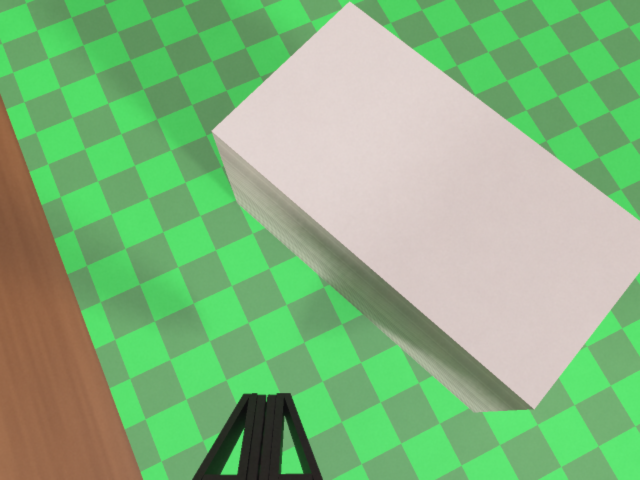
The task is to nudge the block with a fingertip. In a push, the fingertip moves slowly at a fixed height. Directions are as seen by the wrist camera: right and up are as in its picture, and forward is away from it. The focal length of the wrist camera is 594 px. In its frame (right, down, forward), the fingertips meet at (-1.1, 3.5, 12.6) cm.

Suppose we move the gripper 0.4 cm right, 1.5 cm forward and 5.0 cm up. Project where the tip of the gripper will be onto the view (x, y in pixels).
(288, 174)

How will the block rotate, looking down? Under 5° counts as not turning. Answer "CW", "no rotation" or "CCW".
CW
